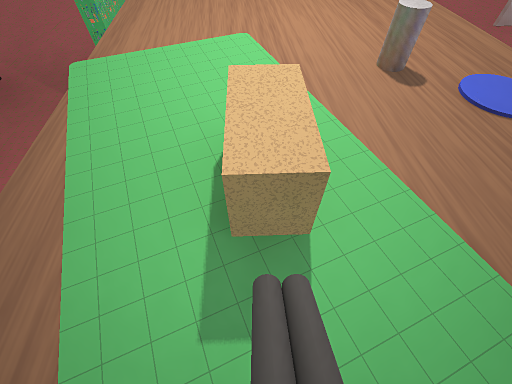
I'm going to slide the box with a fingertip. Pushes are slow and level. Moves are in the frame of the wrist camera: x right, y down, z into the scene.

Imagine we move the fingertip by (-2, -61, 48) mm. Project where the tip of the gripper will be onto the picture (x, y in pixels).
(270, 157)

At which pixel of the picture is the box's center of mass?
(267, 145)

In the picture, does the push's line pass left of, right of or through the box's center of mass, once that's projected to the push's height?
Through it

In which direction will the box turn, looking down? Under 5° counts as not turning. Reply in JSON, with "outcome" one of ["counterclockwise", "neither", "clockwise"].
{"outcome": "neither"}

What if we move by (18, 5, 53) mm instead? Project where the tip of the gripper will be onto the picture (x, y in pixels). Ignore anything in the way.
(301, 265)

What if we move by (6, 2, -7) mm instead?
(297, 302)
